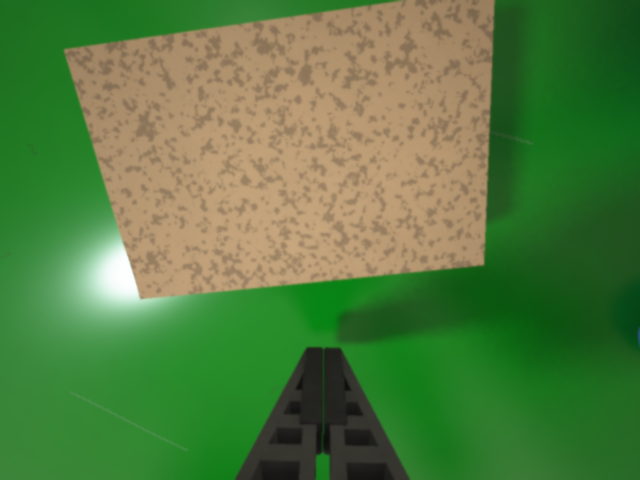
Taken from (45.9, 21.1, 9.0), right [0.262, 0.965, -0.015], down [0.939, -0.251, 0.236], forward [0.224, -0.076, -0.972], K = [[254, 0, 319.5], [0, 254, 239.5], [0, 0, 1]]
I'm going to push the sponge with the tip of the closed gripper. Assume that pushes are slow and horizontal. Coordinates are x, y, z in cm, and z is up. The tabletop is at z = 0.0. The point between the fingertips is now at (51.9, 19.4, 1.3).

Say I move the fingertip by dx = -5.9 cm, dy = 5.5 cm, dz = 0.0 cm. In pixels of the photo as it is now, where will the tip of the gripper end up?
(458, 146)

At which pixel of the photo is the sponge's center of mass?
(297, 168)

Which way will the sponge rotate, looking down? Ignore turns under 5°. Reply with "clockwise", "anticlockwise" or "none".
anticlockwise

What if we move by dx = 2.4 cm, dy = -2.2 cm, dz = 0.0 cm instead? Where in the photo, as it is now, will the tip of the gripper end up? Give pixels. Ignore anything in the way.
(282, 426)

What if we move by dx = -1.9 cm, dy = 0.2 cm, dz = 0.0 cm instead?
(314, 311)
